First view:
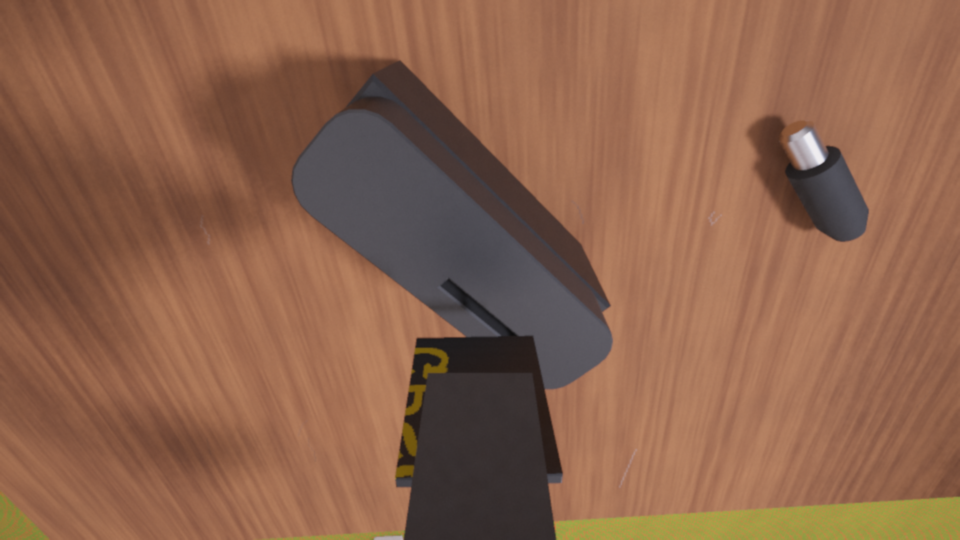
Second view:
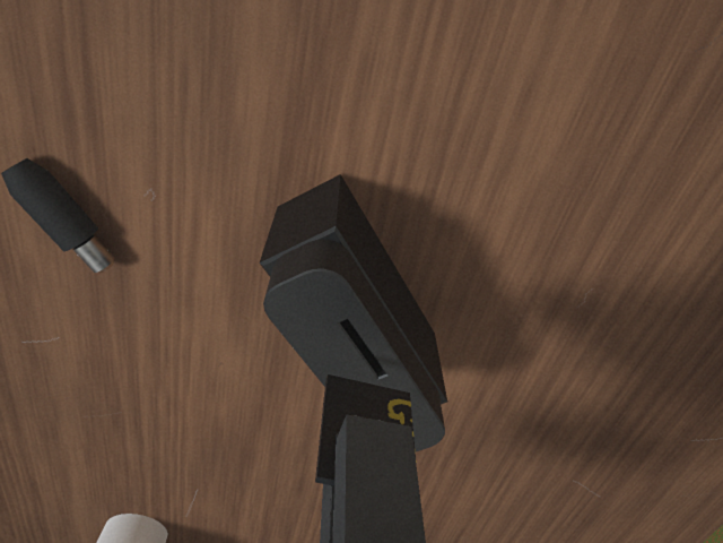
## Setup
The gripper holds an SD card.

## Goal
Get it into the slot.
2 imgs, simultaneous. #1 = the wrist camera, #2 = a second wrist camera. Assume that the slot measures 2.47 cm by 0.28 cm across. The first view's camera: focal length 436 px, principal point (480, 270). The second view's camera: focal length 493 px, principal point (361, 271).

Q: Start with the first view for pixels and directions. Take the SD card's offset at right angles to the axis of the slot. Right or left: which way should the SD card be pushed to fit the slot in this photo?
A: It should be pushed to the right.

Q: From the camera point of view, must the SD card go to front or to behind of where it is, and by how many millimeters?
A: To behind, 2.1 mm

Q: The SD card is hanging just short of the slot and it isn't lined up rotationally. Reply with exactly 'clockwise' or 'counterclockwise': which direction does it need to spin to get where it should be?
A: clockwise

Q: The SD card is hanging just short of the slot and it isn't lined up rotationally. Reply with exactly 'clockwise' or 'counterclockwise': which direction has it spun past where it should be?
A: counterclockwise
